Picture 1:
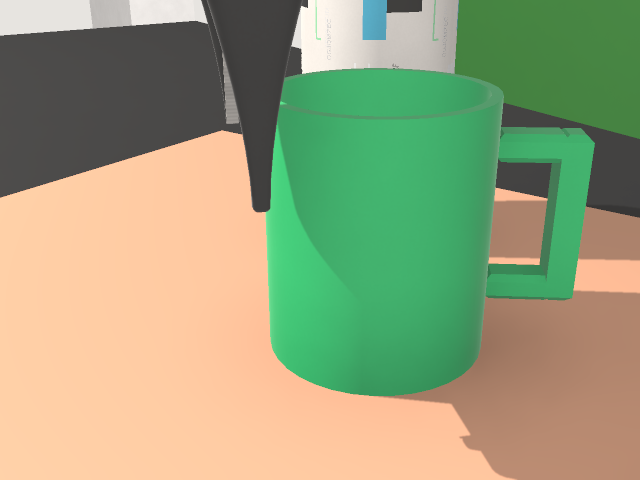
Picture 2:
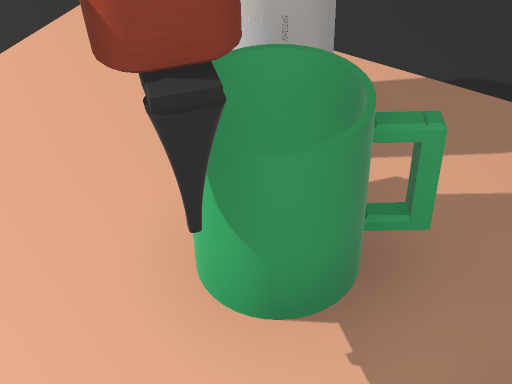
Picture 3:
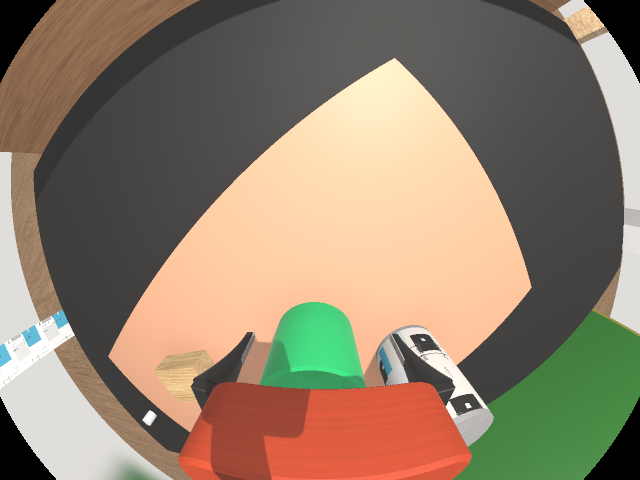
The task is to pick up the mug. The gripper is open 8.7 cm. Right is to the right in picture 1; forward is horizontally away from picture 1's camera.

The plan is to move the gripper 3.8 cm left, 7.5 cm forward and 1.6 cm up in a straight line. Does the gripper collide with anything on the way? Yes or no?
No
